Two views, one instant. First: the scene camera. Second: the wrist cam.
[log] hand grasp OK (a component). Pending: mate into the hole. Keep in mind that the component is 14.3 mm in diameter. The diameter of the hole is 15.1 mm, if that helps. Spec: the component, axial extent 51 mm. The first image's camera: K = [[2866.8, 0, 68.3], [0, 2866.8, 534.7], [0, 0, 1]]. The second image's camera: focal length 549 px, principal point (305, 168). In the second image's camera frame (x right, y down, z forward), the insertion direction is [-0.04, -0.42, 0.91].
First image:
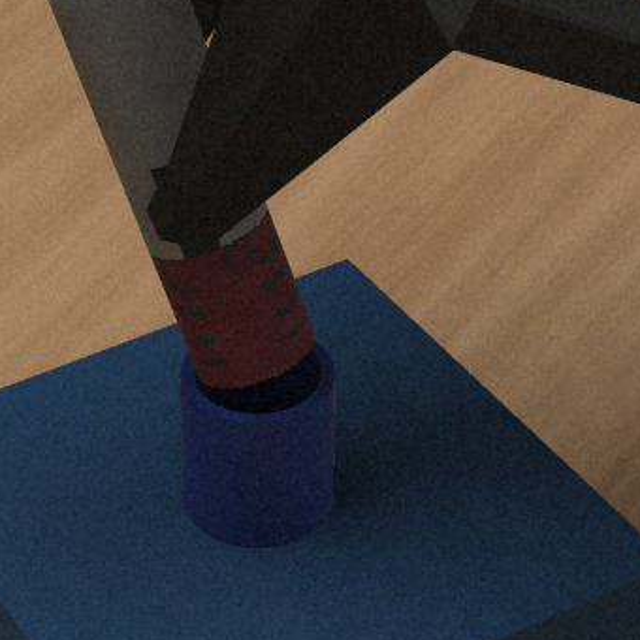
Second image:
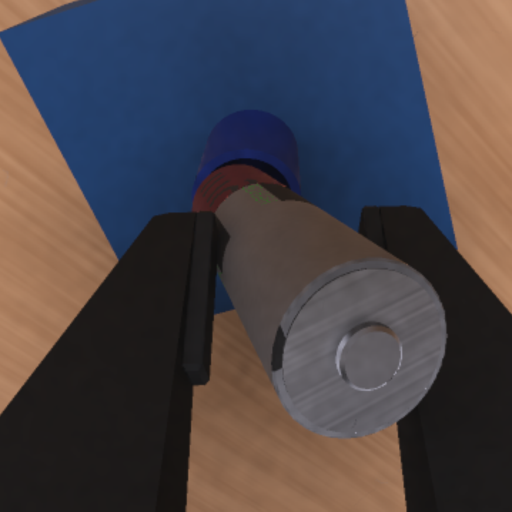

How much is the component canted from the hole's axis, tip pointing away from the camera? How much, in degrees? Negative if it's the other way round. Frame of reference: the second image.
+18

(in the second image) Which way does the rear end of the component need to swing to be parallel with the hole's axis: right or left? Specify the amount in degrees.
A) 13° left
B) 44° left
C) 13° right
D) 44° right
A

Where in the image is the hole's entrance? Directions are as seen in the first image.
(257, 372)

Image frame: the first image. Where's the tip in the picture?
(257, 357)

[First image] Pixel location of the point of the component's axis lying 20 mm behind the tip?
(199, 207)

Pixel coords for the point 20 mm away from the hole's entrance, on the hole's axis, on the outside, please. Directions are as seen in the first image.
(256, 233)

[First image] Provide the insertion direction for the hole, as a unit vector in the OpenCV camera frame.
[0.05, 0.74, 0.67]

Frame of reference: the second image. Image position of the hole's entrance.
(246, 199)

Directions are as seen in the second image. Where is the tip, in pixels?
(236, 208)

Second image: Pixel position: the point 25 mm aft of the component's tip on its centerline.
(277, 253)

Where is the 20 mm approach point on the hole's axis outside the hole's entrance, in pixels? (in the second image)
(238, 270)

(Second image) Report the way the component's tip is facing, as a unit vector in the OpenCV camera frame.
[-0.31, -0.15, 0.94]

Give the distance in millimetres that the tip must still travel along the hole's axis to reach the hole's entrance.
3.5 mm

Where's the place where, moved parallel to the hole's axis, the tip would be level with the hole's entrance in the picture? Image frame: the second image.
(238, 198)

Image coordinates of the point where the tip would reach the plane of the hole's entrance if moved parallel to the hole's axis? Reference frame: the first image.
(258, 380)

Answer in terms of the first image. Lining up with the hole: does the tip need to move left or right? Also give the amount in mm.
0.1 mm left

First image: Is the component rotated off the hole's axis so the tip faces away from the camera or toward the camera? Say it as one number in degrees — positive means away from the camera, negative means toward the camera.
-12

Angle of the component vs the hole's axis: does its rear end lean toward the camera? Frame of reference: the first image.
No
